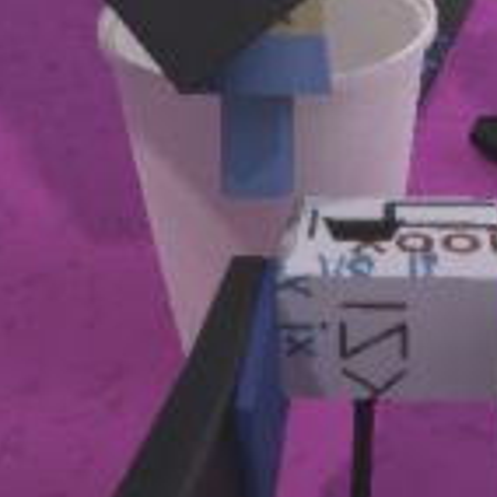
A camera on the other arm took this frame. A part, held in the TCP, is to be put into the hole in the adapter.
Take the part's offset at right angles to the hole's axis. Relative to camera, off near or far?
Far

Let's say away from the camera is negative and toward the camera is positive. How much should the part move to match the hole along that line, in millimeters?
+3 mm

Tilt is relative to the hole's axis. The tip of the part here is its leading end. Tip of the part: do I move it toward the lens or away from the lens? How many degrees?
Away from the lens, 21°

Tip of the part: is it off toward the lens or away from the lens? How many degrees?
Toward the lens, 21°

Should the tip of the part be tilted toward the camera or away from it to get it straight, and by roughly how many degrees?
Away from the camera, 21°

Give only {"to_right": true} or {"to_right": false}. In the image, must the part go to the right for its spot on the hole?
{"to_right": true}

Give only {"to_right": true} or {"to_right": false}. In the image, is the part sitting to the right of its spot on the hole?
{"to_right": false}

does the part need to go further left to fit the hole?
no
